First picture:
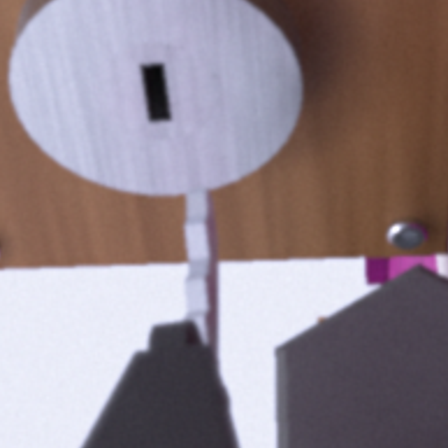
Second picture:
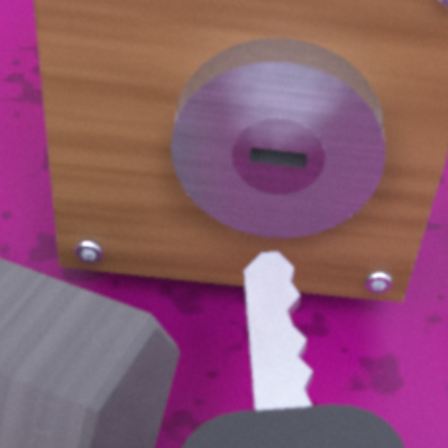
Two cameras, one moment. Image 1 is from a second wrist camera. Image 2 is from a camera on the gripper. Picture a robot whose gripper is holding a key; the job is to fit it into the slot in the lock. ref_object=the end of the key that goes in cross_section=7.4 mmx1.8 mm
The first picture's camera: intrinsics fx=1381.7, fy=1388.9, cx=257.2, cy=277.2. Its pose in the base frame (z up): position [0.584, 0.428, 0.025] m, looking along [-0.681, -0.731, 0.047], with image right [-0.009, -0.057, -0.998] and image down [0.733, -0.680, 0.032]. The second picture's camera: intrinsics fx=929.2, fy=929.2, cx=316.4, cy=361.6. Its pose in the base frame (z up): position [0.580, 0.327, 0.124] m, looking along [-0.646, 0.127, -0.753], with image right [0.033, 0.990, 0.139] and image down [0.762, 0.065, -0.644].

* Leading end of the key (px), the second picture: [270, 257]
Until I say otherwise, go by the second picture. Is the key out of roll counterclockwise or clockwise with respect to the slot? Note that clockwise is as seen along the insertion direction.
Counterclockwise
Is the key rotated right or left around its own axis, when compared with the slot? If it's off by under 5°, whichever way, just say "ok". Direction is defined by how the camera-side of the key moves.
Left
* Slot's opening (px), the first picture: [156, 93]
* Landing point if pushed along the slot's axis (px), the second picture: [274, 186]
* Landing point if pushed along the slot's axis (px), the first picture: [206, 91]
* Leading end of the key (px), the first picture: [201, 196]
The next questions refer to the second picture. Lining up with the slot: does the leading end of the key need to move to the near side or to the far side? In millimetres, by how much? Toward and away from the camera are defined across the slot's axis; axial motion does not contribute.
Near side, 5.3 mm
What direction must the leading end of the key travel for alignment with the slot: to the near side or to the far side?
Near side
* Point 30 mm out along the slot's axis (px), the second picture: [270, 309]
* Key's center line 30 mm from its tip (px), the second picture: [289, 442]
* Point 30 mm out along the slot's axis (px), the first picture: [138, 317]
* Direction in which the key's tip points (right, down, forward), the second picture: [-0.11, -0.79, 0.60]
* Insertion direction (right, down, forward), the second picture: [0.01, -0.76, 0.65]
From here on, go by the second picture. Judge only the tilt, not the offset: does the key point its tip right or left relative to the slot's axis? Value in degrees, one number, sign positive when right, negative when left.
-7
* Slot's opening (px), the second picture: [278, 157]
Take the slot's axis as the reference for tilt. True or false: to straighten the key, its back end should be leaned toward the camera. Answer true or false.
true
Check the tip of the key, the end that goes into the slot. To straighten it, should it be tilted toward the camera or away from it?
Away from it
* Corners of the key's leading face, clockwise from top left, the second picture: [262, 252], [278, 251], [278, 261], [262, 262]
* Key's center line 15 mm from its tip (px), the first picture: [201, 303]
